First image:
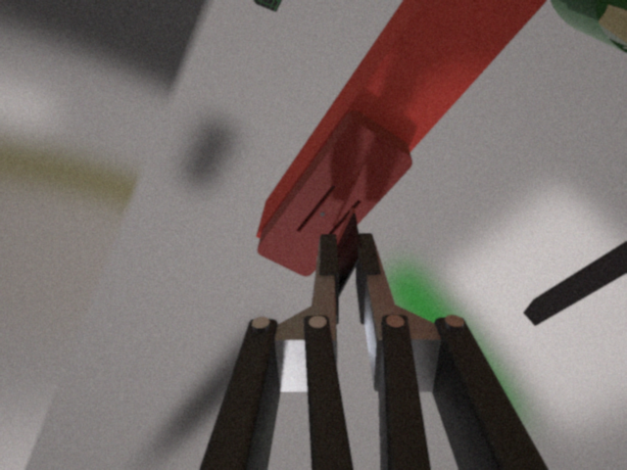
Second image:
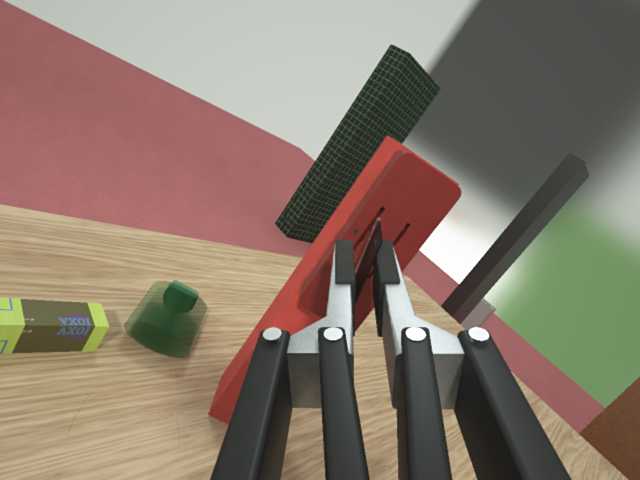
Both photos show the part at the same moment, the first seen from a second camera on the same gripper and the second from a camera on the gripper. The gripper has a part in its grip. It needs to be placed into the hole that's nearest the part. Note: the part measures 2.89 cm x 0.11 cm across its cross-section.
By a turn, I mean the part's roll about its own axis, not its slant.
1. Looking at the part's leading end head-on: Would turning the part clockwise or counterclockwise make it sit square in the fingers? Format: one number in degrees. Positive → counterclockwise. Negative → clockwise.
-21
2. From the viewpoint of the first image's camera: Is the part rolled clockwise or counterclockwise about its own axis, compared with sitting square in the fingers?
Clockwise
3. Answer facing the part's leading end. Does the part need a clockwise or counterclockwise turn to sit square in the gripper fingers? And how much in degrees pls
21° clockwise
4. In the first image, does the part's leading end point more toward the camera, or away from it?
Away
